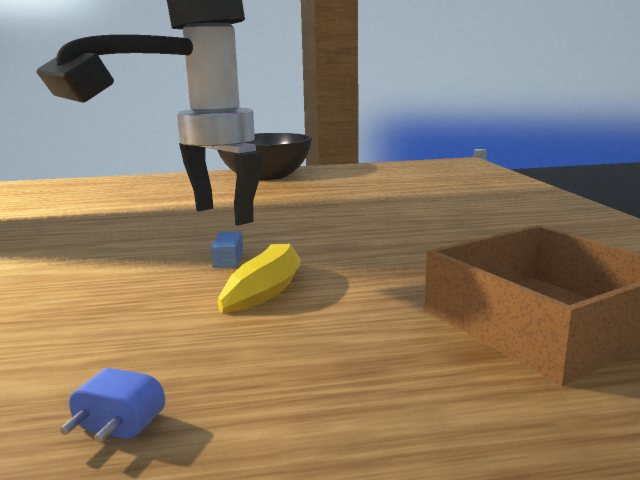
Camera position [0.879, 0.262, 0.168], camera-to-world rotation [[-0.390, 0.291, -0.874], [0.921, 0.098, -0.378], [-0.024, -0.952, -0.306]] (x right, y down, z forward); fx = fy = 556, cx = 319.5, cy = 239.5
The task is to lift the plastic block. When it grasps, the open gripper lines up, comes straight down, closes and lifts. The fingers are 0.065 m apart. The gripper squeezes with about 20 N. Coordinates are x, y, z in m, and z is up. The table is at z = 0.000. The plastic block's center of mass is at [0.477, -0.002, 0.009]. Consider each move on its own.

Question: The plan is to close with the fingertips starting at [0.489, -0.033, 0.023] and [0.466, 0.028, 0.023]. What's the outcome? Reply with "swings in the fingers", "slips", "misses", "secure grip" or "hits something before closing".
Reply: misses

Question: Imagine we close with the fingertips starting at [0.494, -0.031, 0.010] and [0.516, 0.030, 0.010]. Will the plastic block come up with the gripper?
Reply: No

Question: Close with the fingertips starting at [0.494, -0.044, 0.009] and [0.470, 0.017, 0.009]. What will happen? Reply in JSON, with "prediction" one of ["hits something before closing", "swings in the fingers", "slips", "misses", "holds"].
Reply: {"prediction": "holds"}

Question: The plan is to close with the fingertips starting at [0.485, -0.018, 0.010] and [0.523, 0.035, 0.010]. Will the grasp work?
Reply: No

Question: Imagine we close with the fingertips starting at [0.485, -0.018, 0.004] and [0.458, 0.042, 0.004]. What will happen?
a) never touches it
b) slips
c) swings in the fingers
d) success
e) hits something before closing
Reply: d

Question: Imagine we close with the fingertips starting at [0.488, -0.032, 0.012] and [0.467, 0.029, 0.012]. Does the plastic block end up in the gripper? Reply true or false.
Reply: true
